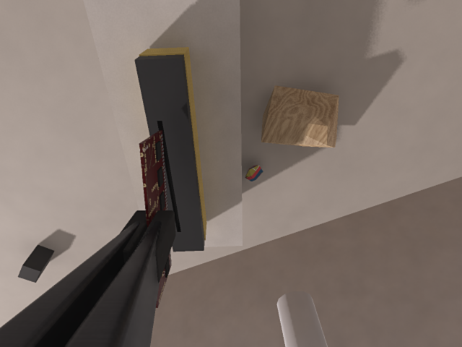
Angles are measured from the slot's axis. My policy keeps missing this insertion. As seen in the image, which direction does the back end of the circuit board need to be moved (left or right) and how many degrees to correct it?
Right, 6 degrees
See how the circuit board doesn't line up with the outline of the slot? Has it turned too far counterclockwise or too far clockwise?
clockwise
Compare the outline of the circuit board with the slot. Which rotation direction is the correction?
Counterclockwise
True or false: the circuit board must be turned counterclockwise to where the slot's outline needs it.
True
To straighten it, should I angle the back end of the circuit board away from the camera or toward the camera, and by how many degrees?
Away from the camera, 14 degrees
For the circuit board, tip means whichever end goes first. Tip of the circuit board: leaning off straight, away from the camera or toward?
Away
